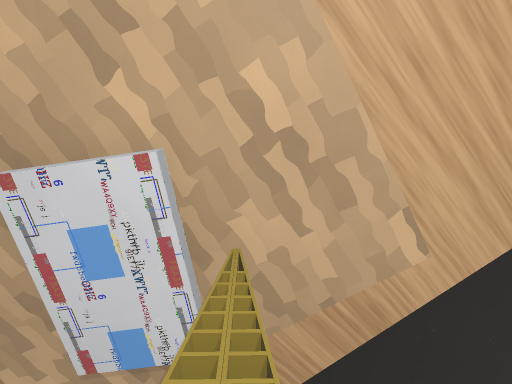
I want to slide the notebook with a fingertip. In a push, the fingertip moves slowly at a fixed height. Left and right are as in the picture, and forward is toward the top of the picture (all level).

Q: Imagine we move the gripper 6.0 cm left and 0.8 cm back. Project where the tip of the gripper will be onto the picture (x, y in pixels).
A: (144, 270)

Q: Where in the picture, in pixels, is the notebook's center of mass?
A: (116, 273)

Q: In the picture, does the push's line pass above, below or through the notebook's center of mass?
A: Through it

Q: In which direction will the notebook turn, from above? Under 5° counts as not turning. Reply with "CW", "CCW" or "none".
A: none
